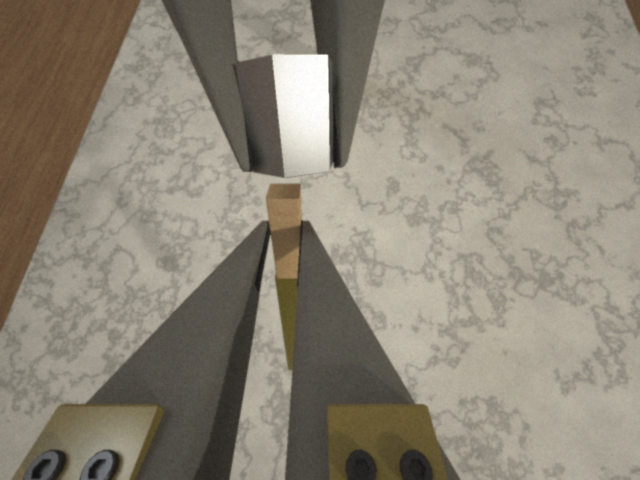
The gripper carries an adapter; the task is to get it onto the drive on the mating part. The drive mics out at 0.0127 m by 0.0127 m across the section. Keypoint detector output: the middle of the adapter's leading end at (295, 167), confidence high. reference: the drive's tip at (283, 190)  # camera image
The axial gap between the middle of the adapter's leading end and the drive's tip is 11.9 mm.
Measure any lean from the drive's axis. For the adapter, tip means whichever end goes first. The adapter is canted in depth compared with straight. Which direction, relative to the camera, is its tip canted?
Toward the camera

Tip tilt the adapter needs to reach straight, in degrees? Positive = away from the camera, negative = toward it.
+11°

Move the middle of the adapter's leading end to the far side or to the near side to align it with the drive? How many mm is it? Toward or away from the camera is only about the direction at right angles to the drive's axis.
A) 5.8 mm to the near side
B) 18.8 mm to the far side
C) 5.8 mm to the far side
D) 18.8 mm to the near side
C

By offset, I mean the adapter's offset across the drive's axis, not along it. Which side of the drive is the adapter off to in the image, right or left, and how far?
Right, 4.7 mm

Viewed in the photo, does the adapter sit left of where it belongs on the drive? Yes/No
No

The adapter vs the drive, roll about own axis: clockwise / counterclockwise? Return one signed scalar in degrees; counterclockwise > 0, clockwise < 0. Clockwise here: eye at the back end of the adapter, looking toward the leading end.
-8

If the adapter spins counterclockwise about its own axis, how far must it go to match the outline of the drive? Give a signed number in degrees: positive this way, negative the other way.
8

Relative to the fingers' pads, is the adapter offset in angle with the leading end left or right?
Right
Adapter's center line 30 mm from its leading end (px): (286, 63)
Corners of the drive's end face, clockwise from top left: (270, 183), (300, 183), (299, 198), (265, 198)
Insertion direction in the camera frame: [0.00, 0.79, 0.62]
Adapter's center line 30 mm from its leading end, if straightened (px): (290, 63)
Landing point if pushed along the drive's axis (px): (296, 197)
